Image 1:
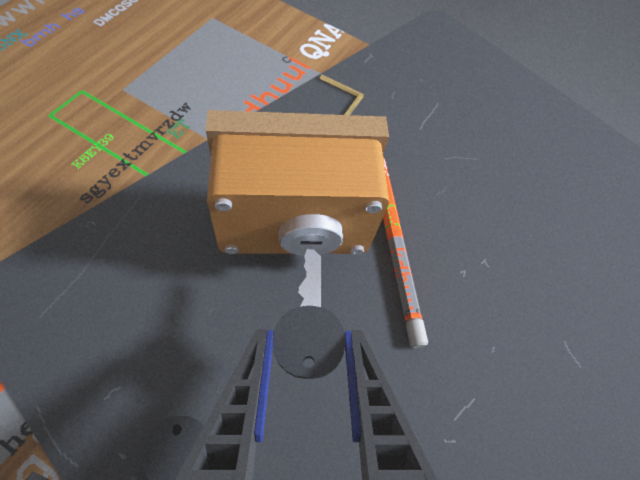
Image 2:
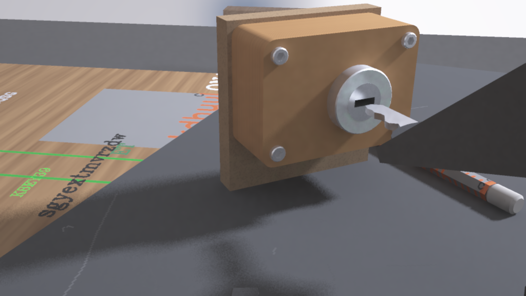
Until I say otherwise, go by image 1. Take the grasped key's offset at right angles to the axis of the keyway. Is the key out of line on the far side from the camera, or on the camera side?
On the far side from the camera, 1.2 mm.
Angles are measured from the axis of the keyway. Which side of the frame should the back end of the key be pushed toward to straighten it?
Right
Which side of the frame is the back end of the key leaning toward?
Left
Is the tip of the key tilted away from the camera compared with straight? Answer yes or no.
yes
